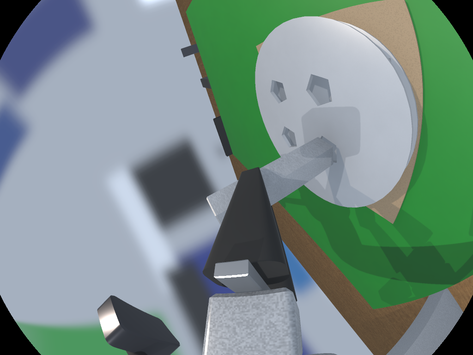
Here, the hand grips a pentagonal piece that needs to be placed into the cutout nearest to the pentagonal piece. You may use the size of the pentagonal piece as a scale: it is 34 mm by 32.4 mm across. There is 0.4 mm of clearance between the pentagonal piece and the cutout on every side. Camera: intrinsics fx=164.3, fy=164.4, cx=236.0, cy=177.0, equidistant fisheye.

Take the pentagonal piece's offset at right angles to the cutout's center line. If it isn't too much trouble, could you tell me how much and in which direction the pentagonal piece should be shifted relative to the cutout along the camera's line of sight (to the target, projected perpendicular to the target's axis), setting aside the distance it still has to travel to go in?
2.8 mm away from the camera
